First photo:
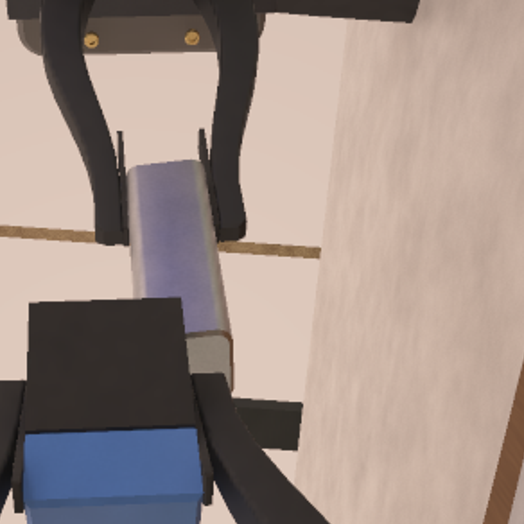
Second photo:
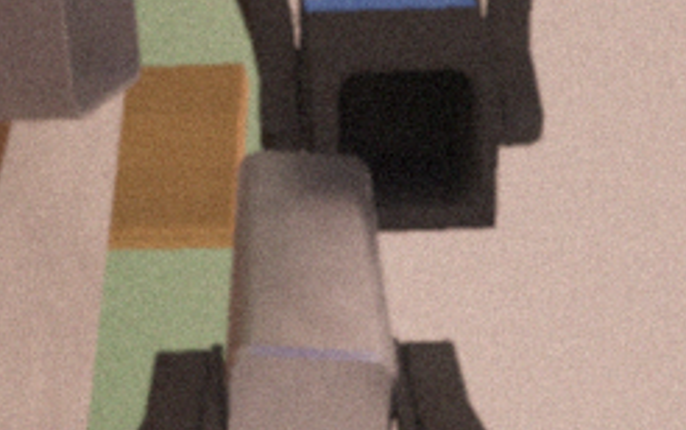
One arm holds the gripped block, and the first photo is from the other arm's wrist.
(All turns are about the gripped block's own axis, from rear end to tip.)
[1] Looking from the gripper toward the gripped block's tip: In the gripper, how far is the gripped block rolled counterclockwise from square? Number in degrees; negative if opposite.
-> -5.6
